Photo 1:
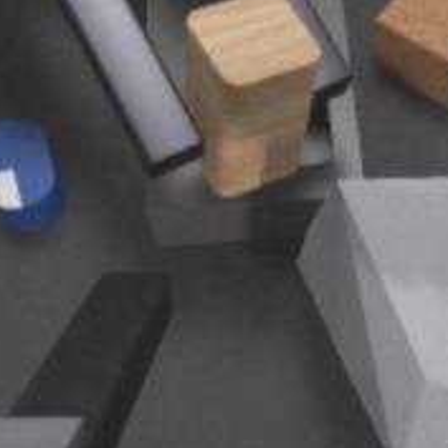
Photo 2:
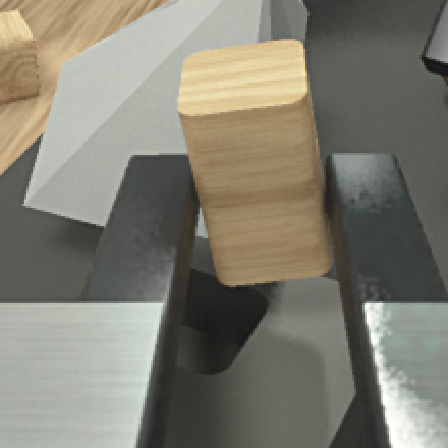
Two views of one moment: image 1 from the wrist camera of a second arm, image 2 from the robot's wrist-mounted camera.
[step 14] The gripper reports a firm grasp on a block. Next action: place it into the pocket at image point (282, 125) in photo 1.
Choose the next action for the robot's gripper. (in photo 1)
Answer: Swing the block's back end 9 degrees left and 5 degrees towards the camera, pivoting on its tip. Twist it 25 degrees clockwise, as seen from its back end. Shift the block 10.7 mm right and 13.7 mm away from the camera. Then push it straight in.
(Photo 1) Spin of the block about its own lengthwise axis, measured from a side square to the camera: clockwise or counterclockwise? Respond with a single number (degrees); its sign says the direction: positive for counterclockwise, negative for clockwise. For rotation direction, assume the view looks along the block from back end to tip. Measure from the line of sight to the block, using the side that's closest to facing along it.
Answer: +33
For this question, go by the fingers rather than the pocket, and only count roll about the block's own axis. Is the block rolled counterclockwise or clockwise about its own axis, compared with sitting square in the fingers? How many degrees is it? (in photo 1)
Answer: 0 degrees
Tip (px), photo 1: (240, 150)
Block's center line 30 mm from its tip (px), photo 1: (251, 61)
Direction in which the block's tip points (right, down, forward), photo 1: [-0.14, 0.55, 0.82]
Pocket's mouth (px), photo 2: (192, 316)
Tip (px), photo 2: (274, 242)
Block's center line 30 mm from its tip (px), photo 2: (249, 111)
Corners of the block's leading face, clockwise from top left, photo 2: (220, 214), (326, 201), (334, 274), (216, 288)
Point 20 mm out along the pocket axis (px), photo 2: (191, 233)
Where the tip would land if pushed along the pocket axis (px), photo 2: (272, 287)
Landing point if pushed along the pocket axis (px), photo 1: (244, 176)
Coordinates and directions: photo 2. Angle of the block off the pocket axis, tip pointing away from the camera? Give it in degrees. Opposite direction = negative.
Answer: +1
